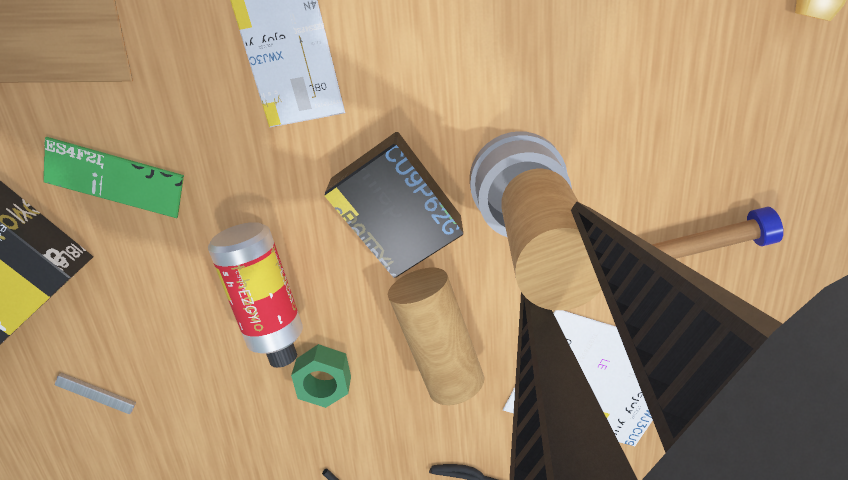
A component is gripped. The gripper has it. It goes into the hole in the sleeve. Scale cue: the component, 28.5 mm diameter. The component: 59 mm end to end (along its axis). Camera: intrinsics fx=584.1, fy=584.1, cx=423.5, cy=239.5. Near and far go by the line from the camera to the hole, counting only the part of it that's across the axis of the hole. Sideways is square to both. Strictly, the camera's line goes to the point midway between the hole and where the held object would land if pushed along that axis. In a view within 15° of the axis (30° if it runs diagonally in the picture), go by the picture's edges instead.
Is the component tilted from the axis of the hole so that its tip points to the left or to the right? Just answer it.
right
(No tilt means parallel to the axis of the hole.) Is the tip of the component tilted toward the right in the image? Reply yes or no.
yes
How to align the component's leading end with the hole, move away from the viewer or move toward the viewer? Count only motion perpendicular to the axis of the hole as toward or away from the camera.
toward
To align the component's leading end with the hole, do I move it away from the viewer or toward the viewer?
toward
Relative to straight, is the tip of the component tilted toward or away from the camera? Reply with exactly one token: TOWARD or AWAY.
AWAY
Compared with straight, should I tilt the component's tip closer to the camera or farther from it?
Closer to the camera.
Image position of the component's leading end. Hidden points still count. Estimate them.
(537, 202)
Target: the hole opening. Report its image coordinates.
(525, 197)
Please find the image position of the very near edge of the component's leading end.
(523, 172)
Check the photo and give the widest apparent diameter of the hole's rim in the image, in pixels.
76 px
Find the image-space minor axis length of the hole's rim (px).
68 px
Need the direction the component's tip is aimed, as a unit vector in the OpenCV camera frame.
[0.05, -0.41, 0.91]
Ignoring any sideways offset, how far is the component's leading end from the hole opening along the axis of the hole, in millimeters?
2.1 mm
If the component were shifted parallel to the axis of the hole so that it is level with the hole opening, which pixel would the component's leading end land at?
(536, 200)
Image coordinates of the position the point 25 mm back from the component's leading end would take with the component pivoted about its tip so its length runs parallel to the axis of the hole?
(549, 228)
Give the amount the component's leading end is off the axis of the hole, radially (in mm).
4.8 mm
